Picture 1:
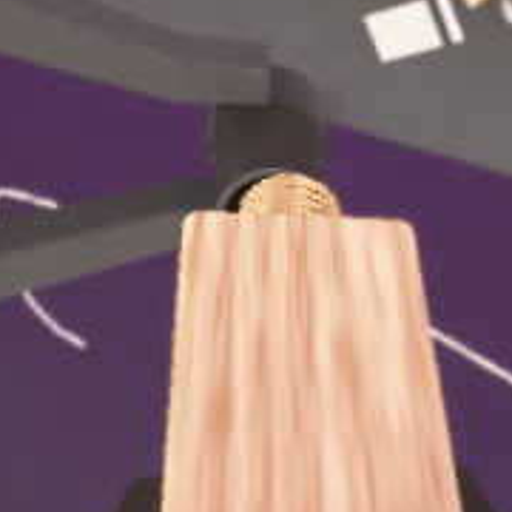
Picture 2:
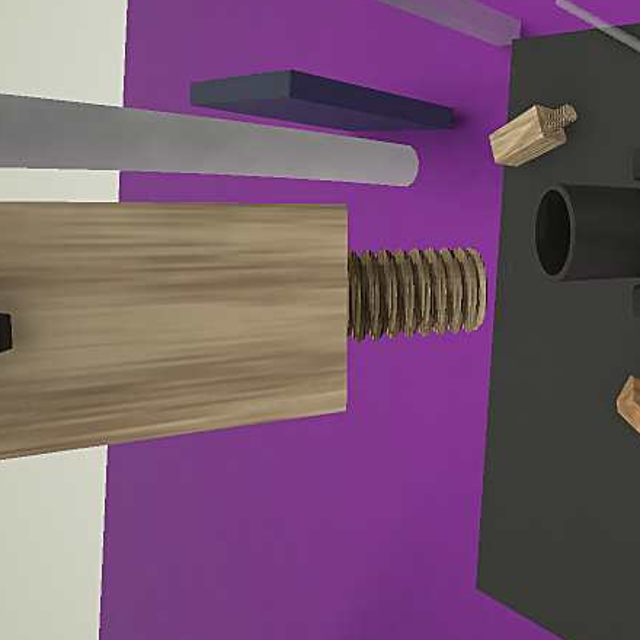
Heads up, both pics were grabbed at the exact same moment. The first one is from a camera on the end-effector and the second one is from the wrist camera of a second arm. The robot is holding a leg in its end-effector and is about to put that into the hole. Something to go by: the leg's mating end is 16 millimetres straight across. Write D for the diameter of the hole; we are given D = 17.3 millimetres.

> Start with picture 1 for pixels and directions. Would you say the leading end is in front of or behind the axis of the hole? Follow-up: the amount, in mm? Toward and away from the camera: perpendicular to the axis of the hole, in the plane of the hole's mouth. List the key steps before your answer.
Picture 1: leading end at (288, 215), hole at (272, 218)
Picture 2: leading end at (474, 288), hole at (551, 232)
Let g be the gap along the axis, d the offset away from picture 1's camera, and s the offset to the right in picture 1
s ≈ 2.5 mm
In picture 1 it looks -0.4 mm out along the axis: 0.56 g + 0.83 d - 0.01 s = -0.4
In picture 2 it looks 14.2 mm out along the axis: 0.92 g + 0.04 d + 0.4 s = 14.2
Solving: g = 14.8 mm, d = -10.4 mm
Answer: in front, 10.4 mm
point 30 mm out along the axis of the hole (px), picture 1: (280, 332)
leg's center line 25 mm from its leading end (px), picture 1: (292, 318)
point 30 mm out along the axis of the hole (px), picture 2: (386, 232)
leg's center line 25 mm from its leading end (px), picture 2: (318, 297)
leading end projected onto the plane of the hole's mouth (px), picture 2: (548, 284)
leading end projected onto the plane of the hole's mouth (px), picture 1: (284, 165)
